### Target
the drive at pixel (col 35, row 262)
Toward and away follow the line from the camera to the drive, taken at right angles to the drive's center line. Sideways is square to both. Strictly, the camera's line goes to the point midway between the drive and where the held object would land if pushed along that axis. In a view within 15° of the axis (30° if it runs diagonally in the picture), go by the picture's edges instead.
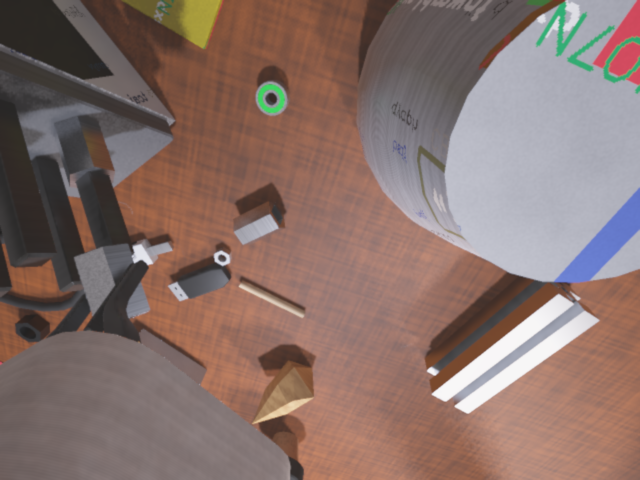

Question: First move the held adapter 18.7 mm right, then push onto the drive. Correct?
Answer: No. That move goes the wrong way. Tilt the held adapter's rear end 9° towards the camera, pivoting on its leading end. Twist it 5° clockwise, as seen from its rear end. Move the held adapter 18.7 mm left. Then slide it straight on.
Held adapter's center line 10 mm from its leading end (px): (110, 279)
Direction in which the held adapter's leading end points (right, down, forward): [-0.35, -0.93, 0.07]
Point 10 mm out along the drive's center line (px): (42, 290)
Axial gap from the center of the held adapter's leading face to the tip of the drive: 1.8 mm
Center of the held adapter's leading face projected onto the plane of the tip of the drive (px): (99, 247)
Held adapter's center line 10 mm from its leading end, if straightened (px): (109, 278)
